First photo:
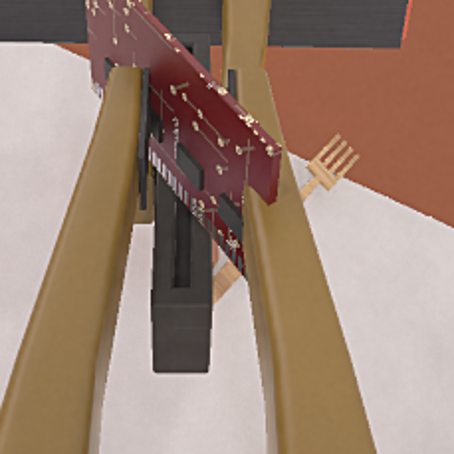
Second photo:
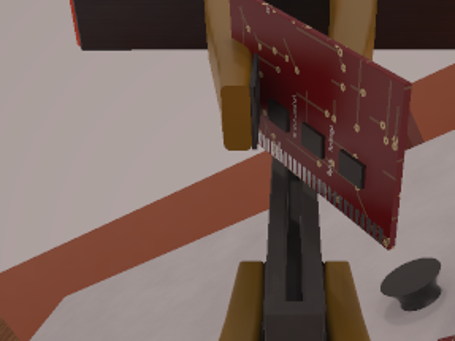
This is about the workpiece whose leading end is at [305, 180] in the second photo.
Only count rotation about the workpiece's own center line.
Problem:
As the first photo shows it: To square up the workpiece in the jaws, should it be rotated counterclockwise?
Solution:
no
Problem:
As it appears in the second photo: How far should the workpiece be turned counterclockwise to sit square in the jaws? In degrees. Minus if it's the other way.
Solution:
-32
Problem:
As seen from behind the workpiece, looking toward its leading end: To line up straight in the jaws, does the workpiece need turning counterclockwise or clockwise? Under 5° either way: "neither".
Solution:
clockwise
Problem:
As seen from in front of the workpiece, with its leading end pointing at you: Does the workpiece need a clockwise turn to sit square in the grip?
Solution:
no
